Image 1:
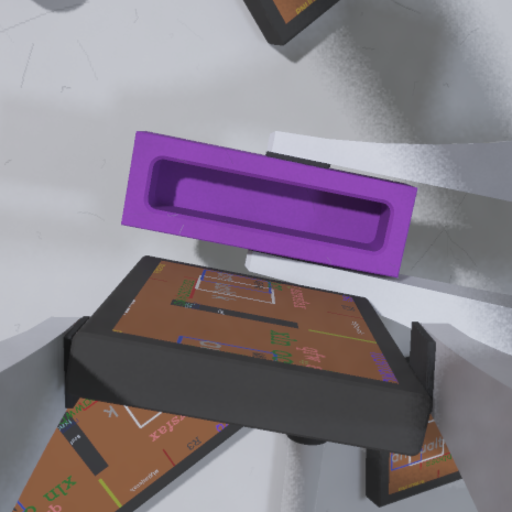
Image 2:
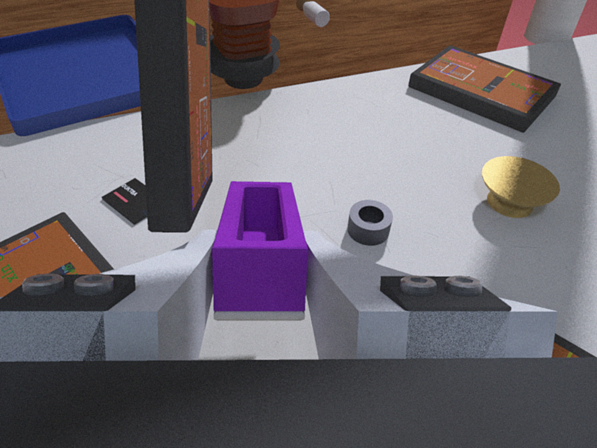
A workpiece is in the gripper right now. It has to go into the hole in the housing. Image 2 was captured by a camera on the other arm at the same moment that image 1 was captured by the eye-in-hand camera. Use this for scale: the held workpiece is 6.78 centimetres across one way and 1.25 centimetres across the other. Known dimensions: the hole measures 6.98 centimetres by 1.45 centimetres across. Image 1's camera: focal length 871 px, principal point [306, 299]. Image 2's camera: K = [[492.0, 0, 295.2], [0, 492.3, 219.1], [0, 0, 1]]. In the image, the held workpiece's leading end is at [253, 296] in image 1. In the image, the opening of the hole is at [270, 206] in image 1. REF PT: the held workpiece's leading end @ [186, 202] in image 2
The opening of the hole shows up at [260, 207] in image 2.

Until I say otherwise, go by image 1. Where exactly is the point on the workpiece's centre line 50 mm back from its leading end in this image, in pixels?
[252, 337]
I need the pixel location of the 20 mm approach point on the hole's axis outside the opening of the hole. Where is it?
[271, 213]
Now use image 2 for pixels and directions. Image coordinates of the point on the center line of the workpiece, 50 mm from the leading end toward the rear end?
[181, 55]
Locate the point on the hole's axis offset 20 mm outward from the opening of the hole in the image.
[261, 152]
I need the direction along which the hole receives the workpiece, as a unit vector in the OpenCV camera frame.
[-0.03, 0.95, 0.30]
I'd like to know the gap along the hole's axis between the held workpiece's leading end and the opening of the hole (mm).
1.4 mm
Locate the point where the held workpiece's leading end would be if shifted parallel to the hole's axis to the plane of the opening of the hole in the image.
[186, 206]
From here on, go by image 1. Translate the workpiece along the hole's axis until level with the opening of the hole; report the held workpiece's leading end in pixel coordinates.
[253, 295]
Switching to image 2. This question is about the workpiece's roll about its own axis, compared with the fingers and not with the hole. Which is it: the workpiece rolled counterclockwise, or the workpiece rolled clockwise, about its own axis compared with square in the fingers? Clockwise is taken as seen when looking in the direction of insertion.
Clockwise
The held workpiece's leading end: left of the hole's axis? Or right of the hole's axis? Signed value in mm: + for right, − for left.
-26.7
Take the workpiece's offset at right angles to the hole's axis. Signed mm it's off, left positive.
26.7 mm
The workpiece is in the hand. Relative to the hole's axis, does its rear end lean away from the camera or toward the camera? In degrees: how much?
0°
